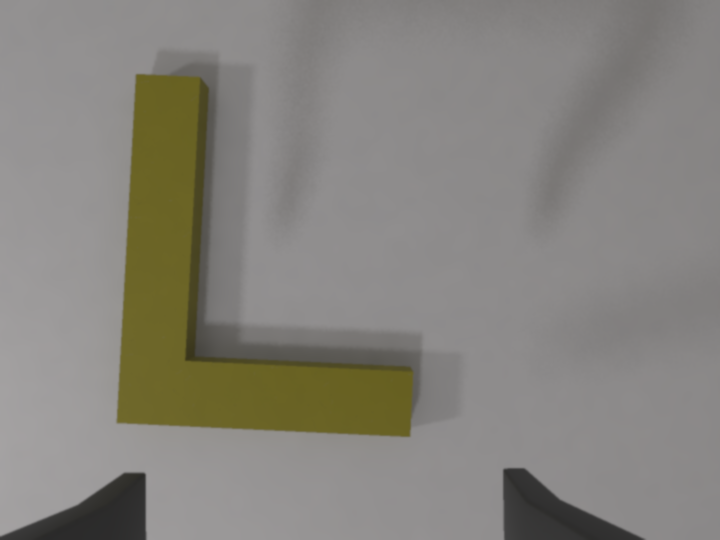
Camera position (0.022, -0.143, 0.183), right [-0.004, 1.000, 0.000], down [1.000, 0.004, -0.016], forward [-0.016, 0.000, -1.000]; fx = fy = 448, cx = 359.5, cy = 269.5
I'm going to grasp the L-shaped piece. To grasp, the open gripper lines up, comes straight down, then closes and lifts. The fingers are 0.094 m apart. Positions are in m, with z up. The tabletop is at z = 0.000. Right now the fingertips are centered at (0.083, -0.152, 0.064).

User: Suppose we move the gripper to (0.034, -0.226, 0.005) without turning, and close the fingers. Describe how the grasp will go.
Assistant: It's held firmly, and lifts cleanly.
